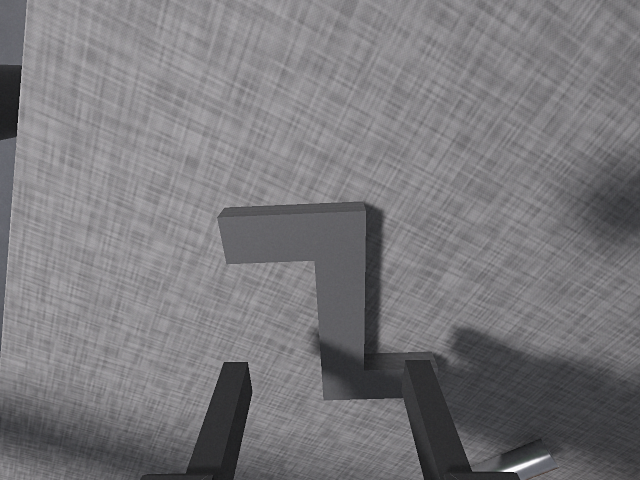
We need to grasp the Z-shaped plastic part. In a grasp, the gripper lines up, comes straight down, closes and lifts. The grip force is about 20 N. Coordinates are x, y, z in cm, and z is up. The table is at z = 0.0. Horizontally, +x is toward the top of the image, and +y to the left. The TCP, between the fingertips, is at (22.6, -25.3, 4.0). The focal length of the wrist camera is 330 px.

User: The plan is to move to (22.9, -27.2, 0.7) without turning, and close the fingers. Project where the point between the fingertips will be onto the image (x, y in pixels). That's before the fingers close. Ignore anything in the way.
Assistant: (365, 314)

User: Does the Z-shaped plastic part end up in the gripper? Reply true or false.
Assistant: true
